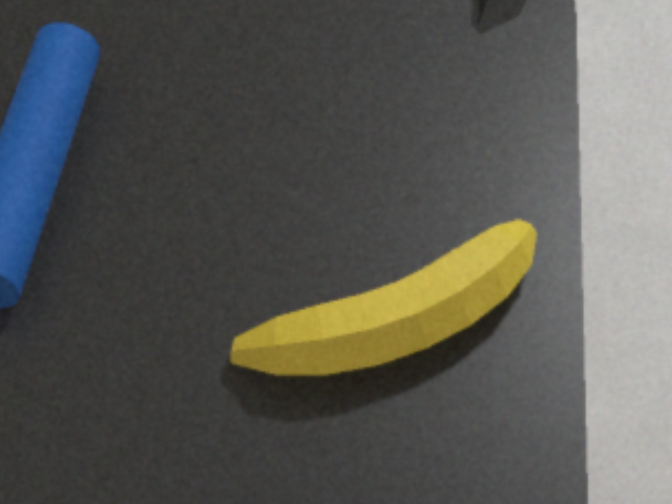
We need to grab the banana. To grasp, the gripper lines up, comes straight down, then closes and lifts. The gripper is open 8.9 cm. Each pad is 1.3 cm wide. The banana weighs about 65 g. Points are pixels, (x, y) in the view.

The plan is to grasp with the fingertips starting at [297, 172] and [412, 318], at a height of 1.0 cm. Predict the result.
A finger hits the banana on the way in.
